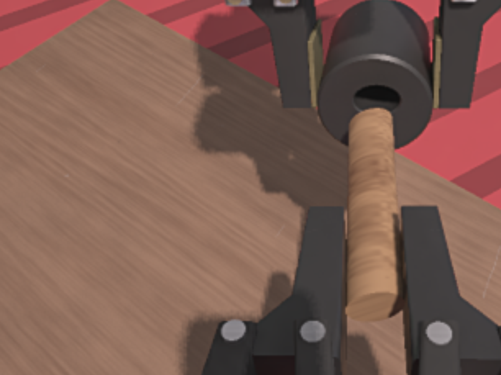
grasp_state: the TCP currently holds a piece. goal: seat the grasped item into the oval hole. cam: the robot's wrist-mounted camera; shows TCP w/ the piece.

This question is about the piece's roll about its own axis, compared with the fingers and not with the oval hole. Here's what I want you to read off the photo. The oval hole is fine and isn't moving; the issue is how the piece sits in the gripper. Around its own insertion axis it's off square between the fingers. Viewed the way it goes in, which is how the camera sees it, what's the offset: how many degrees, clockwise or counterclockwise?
28 degrees counterclockwise
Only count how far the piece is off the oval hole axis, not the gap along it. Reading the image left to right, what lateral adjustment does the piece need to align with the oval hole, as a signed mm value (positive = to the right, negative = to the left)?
+1.3 mm
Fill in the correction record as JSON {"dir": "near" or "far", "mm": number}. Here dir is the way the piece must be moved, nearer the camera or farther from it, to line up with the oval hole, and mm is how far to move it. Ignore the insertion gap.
{"dir": "near", "mm": 2.1}
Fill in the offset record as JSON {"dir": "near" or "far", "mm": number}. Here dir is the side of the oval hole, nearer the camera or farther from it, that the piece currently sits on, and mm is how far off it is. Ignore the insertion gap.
{"dir": "far", "mm": 2.1}
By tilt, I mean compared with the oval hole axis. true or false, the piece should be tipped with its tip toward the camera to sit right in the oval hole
false
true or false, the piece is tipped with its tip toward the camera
true
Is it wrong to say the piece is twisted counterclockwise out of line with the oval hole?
No
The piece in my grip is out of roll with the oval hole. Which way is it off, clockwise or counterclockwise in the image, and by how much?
Counterclockwise, by 28°.
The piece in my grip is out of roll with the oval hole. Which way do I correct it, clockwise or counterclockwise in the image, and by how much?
Clockwise, by 28°.
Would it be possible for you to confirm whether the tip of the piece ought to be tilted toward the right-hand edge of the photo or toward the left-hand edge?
It ought to be tilted toward the right-hand edge.
